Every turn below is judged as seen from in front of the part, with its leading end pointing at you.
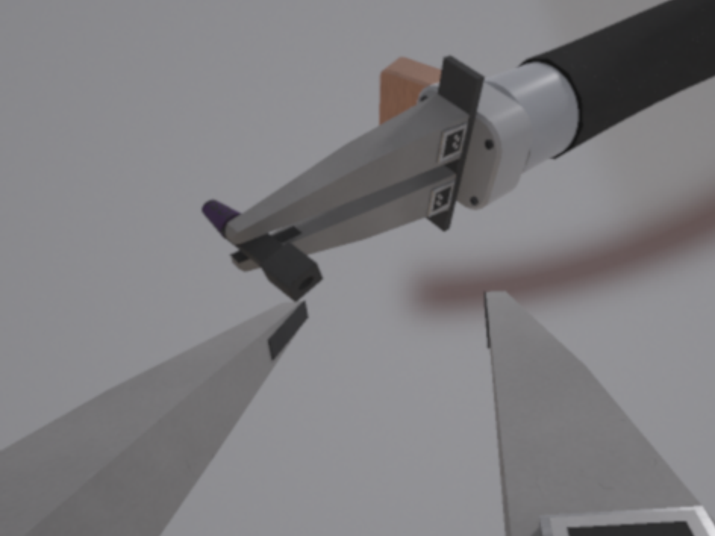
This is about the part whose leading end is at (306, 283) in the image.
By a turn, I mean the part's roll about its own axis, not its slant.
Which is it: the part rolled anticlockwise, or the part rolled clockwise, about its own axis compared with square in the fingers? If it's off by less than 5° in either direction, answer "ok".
Anticlockwise
